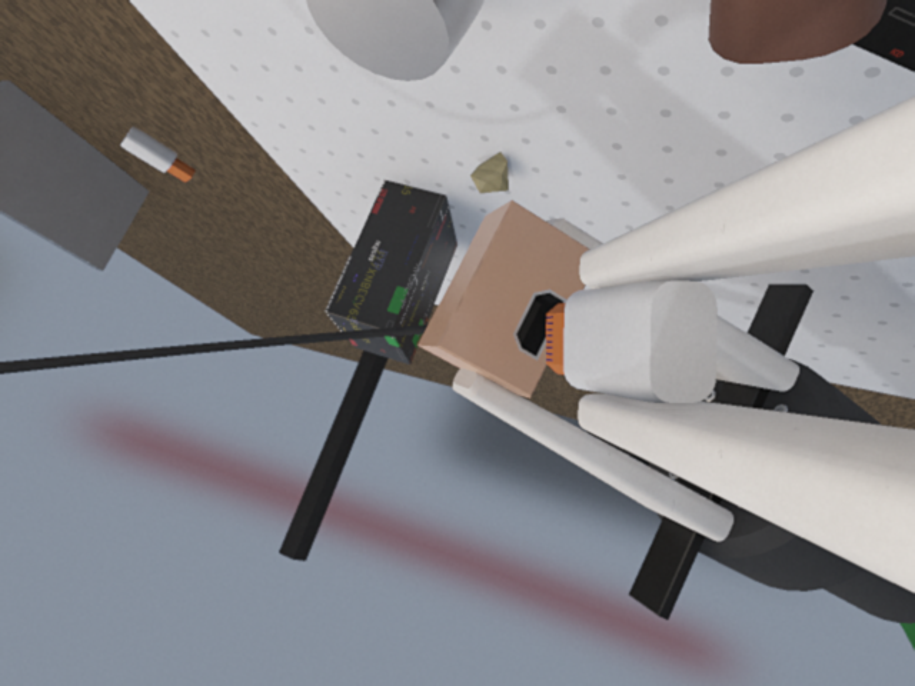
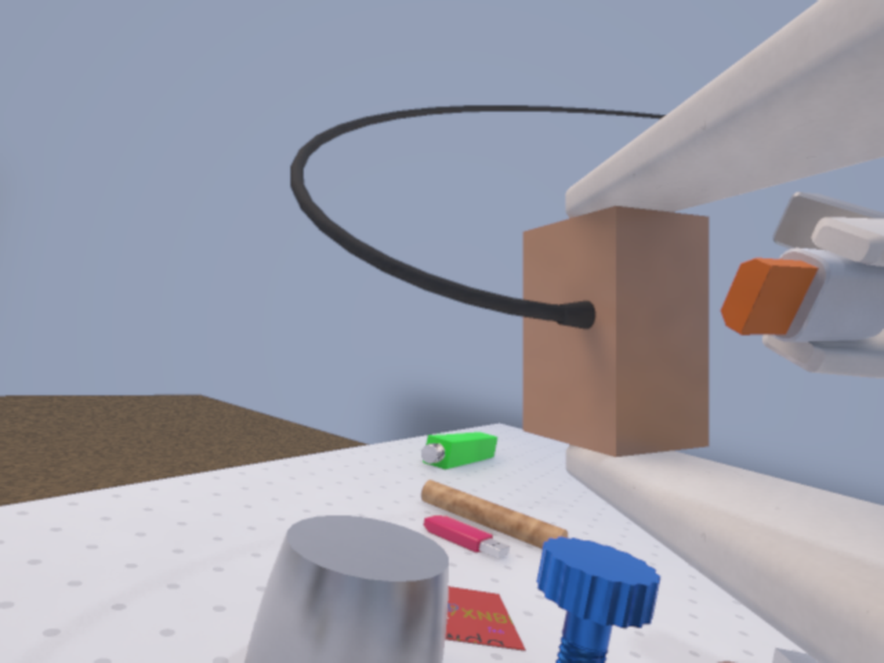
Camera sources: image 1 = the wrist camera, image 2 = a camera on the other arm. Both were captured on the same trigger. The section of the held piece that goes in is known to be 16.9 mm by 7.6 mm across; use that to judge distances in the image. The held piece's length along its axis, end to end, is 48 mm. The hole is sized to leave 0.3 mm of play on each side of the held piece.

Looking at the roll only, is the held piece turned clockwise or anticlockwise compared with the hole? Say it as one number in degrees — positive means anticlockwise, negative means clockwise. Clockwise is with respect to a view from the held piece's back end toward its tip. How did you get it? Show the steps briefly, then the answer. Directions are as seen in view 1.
Across its tip, its midline runs from (559, 373) to (560, 303)
Matched to the hole, that would run from (545, 369) to (575, 308)
So it's rolled about 28° anticlockwise
Answer: 28
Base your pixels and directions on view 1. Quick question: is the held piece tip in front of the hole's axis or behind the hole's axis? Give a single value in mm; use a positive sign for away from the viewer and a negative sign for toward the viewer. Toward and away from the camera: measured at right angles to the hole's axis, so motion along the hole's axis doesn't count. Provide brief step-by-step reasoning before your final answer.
View 1: tip at (560, 338), hole at (538, 321)
View 2: tip at (742, 294), hole at (678, 316)
Let g be the gap along the axis, d the offset away from view 1's camera, and s the offset downward in view 1
s ≈ 4.5 mm
In view 1 it looks 5.1 mm out along the axis: 0.39 g + 0.92 d - 0.03 s = 5.1
In view 2 it looks 13.1 mm out along the axis: 0.68 g + 0.65 d + 0.34 s = 13.1
Solving: g = 19.5 mm, d = -2.6 mm
Answer: -2.6
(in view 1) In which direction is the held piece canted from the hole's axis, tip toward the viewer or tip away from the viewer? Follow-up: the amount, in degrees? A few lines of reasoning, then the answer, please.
Tip at (560, 338)
30 mm back along its center line: (626, 340)
If it were straight, that would be at (626, 339)
The difference has a component of 0.5 px toward the viewer
At about 4.55 px/mm, that's 0.5 / 4.55 = 0.1 mm
Its back end leans asin(0.1 / 30) = 0° that way
Answer: 0 deg
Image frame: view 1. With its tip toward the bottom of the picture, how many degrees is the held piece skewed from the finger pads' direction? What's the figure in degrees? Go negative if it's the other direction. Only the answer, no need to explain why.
-1
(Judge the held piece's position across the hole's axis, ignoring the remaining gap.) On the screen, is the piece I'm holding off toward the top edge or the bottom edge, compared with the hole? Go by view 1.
bottom
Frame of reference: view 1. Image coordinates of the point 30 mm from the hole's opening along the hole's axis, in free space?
(590, 318)
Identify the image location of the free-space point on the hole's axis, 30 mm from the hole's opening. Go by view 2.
(773, 317)
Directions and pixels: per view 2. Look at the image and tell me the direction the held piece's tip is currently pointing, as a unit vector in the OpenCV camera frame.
[-0.91, 0.01, -0.42]
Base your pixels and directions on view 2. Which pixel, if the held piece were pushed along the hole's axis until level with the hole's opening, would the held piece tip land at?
(678, 291)
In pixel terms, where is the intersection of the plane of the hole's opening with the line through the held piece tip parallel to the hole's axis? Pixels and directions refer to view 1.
(529, 338)
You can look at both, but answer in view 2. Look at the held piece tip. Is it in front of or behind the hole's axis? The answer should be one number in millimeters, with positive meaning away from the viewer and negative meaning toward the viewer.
0.4
